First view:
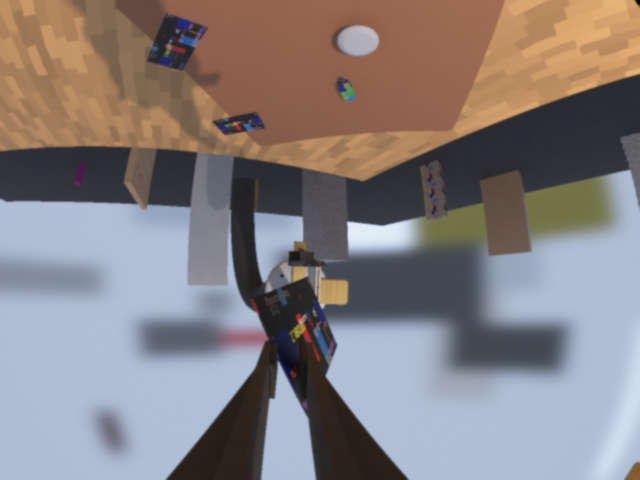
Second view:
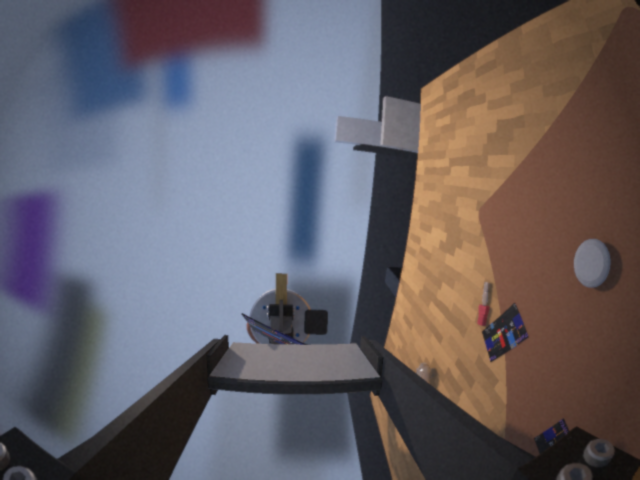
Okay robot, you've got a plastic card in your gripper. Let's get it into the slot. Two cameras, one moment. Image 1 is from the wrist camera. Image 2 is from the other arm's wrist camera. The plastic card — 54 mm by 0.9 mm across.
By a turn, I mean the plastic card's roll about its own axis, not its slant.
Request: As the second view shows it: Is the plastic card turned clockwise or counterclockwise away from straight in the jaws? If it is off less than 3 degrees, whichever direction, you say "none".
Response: Clockwise
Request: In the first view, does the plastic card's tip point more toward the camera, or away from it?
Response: Away
